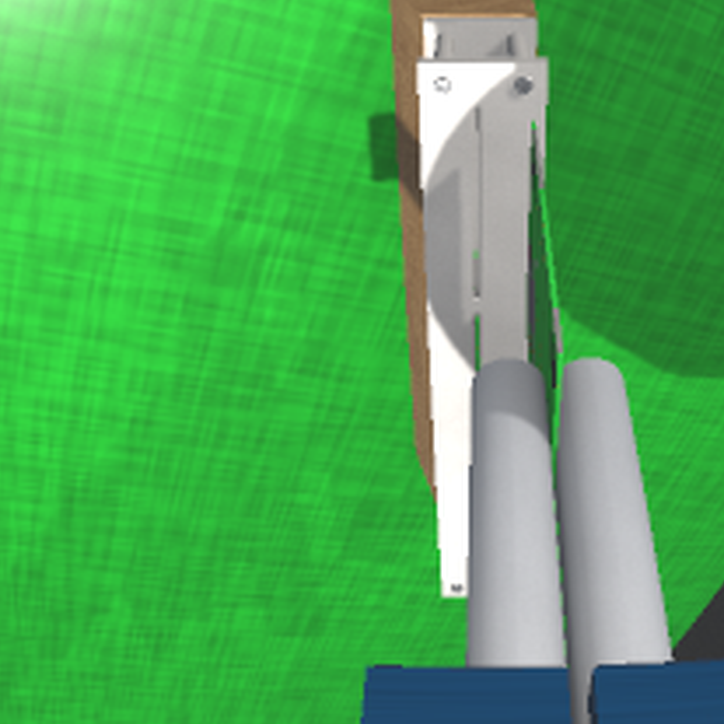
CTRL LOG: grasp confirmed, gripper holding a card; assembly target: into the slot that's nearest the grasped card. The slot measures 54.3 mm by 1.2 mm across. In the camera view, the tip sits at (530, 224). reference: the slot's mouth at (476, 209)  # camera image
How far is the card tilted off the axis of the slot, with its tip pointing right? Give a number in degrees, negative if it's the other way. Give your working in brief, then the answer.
Tip at (530, 224)
50 mm back along its center line: (541, 351)
If it were straight, that would be at (547, 351)
The difference has a component of 6.1 px left
At about 5.17 px/mm, that's 6.1 / 5.17 = 1.2 mm
Its rear end leans asin(1.2 / 50) = 1° that way, so its tip points right
Final answer: +1
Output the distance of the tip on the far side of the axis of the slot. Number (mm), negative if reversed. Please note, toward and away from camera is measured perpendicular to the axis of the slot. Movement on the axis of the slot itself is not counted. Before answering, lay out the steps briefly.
Tip at (530, 224), slot at (476, 209)
Gap along the axis ≈ 10.2 mm
Pushed straight in, it lands at (527, 204)
Its miss has a component of 0.5 px towards the camera
Scale that way ≈ 3.52 px/mm
Offset = 0.5 / 3.52 = 0.1 mm
Final answer: -0.1
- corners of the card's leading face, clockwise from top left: (531, 126), (535, 126), (529, 312), (526, 312)
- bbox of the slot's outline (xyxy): [473, 112, 479, 295]
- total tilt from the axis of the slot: 1°
